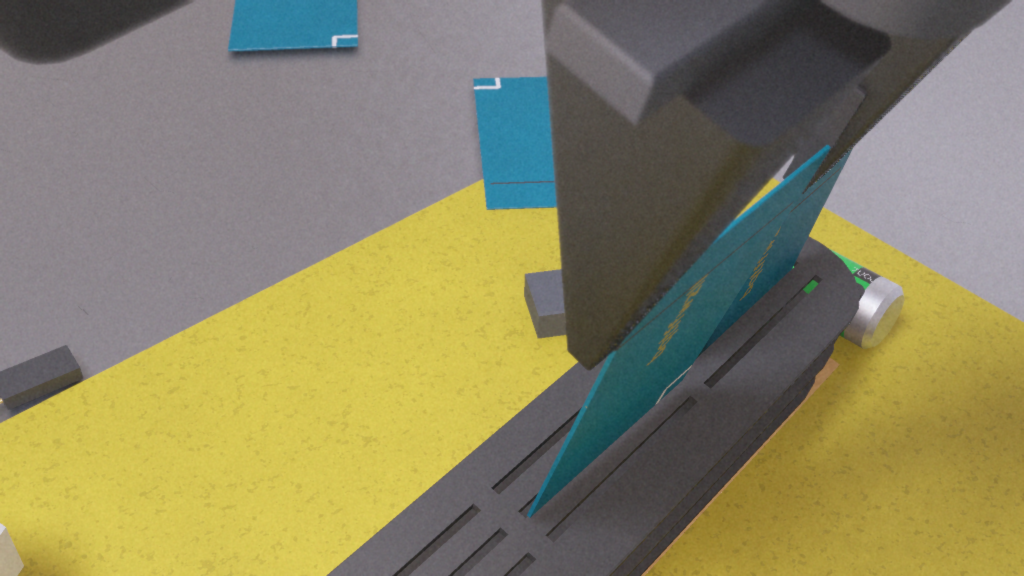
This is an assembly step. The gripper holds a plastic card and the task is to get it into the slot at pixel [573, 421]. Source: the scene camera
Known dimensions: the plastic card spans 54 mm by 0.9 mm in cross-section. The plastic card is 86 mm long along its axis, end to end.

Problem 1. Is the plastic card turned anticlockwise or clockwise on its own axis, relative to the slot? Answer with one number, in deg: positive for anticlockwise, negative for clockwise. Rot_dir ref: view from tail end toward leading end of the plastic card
-2
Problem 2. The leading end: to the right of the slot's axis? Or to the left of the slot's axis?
right
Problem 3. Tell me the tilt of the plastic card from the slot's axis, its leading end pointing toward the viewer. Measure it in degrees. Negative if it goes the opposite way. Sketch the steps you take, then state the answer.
Leading end at (608, 444)
50 mm back along its center line: (675, 330)
If it were straight, that would be at (663, 305)
The difference has a component of 18.0 px toward the viewer
At about 3.75 px/mm, that's 18.0 / 3.75 = 4.8 mm
Its tail end leans asin(4.8 / 50) = 6° that way, so its leading end points away from the viewer
Final answer: -6
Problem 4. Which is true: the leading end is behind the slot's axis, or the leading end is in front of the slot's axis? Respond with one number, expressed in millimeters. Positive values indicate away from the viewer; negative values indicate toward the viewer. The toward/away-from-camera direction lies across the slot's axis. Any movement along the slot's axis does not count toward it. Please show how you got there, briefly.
Leading end at (608, 444), slot at (573, 421)
Gap along the axis ≈ 3.8 mm
Pushed straight in, it lands at (604, 453)
Its miss has a component of 19.3 px toward the viewer
Scale that way ≈ 3.48 px/mm
Offset = 19.3 / 3.48 = 5.5 mm
Final answer: -5.5
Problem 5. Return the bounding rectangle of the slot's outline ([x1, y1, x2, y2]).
[491, 356, 646, 494]
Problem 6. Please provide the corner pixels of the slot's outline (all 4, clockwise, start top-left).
(491, 487), (638, 356), (646, 362), (498, 494)
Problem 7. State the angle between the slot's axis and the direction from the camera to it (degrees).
36
